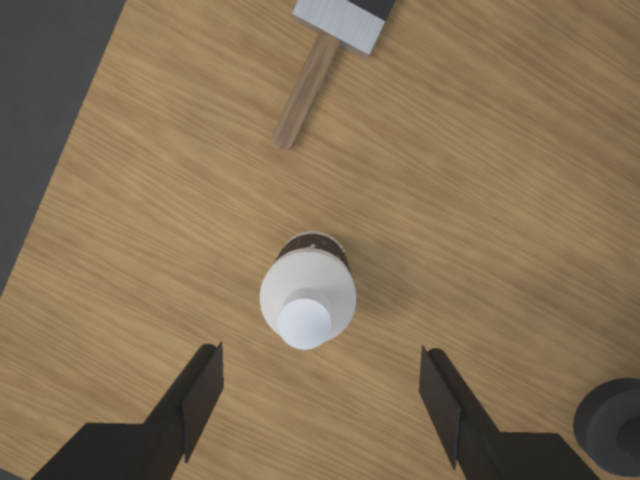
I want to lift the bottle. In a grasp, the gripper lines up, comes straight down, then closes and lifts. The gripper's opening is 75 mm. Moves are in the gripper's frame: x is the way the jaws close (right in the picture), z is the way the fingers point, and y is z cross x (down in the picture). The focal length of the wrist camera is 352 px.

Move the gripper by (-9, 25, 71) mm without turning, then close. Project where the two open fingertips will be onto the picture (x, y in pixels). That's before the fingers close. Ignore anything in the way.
(243, 342) and (369, 344)

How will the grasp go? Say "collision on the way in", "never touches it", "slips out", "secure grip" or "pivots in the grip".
slips out

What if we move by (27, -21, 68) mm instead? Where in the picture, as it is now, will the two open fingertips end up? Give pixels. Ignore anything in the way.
(304, 268) and (438, 271)

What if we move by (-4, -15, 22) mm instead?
(226, 306) and (398, 310)

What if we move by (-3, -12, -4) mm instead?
(212, 340) and (417, 344)

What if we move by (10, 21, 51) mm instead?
(270, 352) and (410, 355)

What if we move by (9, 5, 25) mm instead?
(260, 346) and (425, 349)

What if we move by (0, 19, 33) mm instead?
(244, 366) and (399, 369)

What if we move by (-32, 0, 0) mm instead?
(139, 363) and (335, 367)

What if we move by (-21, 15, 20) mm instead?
(189, 370) and (357, 374)
